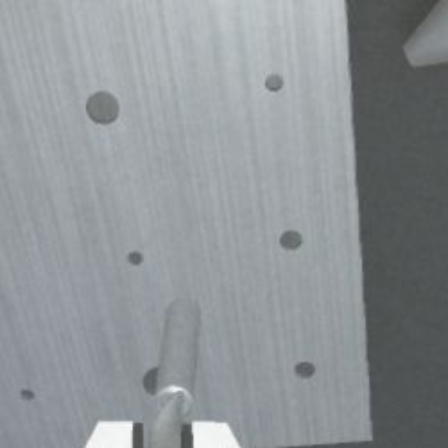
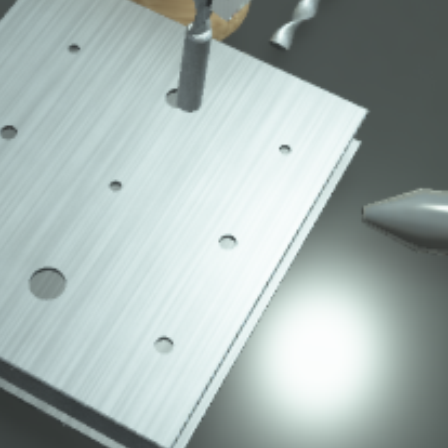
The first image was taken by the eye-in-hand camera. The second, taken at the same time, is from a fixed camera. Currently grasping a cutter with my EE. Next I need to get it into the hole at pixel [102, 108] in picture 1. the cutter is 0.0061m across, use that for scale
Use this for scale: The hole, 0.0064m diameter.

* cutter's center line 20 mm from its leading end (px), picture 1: [176, 376]
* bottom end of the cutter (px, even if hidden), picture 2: [188, 103]
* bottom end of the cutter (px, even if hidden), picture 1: [183, 311]
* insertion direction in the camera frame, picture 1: [0.11, -0.63, 0.77]
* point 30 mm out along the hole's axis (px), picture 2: [183, 27]
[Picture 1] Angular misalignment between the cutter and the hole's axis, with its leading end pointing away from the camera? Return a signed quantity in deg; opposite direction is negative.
2
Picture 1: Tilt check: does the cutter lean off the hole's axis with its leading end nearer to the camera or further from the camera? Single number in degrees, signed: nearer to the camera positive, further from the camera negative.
-2
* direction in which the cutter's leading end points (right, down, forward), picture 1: [0.09, -0.61, 0.79]
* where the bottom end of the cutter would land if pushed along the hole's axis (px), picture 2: [180, 187]
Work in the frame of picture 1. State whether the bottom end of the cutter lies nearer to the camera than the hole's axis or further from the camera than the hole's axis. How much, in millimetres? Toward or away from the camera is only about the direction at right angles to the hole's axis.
16.7 mm further
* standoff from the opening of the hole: 36.2 mm
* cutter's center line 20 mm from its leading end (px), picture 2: [196, 50]
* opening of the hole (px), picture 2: [177, 98]
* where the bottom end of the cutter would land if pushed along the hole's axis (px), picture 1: [197, 215]
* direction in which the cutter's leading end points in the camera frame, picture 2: [-0.09, 0.67, 0.74]
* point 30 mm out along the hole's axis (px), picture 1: [77, 176]
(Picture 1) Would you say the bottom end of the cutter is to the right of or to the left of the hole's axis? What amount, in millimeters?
22.9 mm right
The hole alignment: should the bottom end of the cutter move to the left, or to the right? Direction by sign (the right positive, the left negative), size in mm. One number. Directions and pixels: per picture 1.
-22.9
